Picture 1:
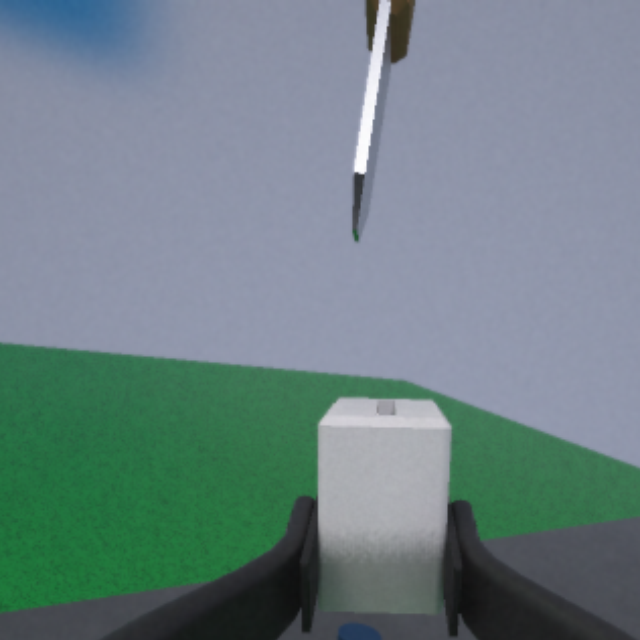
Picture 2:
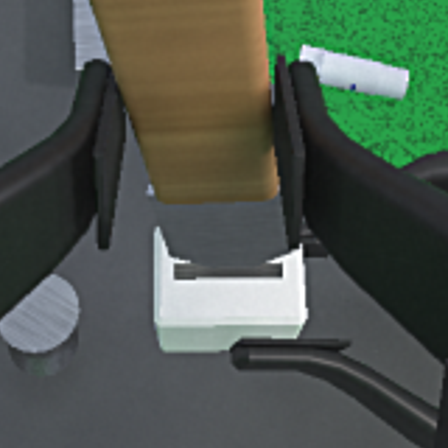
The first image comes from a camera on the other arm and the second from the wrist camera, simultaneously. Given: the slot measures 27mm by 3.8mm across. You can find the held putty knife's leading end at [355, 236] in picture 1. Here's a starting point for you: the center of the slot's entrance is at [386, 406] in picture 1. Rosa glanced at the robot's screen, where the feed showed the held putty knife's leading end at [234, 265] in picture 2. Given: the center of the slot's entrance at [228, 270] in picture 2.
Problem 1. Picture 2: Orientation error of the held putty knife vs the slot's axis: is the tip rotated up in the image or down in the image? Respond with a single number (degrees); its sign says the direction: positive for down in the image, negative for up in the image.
8
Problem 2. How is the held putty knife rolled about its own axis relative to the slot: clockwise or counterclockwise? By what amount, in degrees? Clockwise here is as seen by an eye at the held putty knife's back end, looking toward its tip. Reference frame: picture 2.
1° clockwise
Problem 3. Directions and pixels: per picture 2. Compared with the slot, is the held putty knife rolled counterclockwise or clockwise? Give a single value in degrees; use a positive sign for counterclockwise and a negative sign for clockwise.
-1
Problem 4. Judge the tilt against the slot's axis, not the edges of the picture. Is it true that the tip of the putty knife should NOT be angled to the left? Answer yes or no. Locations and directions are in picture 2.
no
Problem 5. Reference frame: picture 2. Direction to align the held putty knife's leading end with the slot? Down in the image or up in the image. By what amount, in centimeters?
0.69 cm up
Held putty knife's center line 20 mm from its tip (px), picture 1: [371, 130]
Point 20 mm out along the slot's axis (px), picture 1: [388, 308]
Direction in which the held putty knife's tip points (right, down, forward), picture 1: [-0.16, 0.98, 0.12]
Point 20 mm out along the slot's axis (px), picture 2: [230, 249]
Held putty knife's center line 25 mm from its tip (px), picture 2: [223, 214]
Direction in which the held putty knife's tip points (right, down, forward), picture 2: [0.11, 0.59, 0.80]
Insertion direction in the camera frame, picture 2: [0.01, 0.47, 0.88]
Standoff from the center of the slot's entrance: 3.38 cm
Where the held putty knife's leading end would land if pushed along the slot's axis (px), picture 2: [230, 299]
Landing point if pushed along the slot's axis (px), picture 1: [353, 406]
